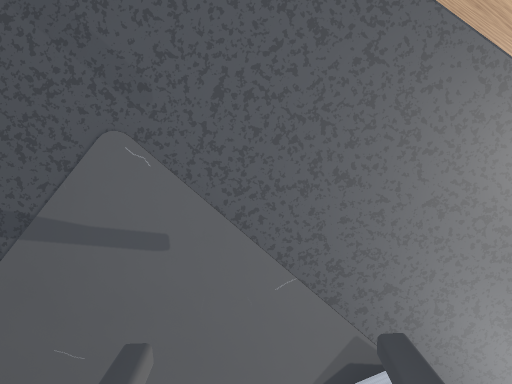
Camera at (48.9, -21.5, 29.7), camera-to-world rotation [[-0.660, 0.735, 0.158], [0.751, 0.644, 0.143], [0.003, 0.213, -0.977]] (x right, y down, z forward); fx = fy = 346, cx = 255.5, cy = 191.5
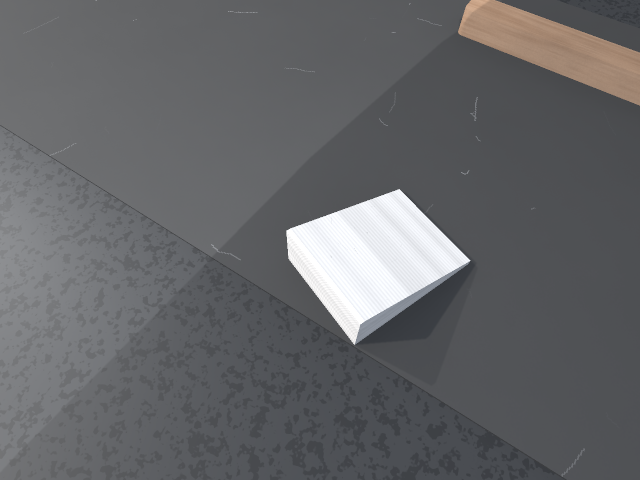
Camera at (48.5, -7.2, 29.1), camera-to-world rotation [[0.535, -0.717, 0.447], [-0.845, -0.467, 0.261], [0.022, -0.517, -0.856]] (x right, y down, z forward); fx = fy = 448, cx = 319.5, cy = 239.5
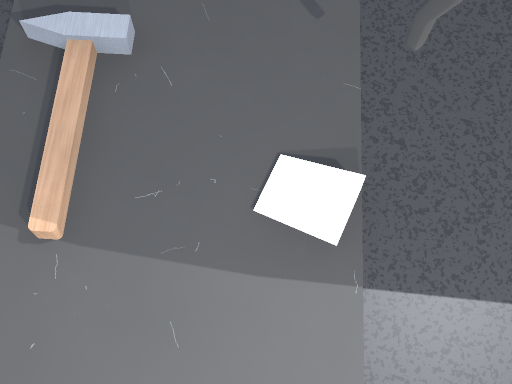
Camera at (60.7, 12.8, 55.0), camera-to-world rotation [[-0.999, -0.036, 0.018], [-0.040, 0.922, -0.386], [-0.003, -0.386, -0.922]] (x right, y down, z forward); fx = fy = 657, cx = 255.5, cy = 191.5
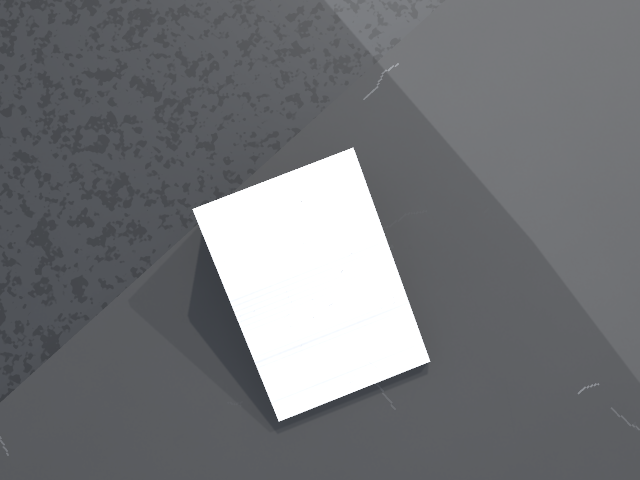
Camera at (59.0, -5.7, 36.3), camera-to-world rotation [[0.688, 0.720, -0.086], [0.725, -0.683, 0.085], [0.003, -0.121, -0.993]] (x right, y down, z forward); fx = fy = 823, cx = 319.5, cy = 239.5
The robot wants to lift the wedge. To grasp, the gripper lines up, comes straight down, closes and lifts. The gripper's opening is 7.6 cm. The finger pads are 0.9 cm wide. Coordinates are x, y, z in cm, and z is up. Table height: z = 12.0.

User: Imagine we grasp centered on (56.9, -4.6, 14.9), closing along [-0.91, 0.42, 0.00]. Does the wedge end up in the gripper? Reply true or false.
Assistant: false
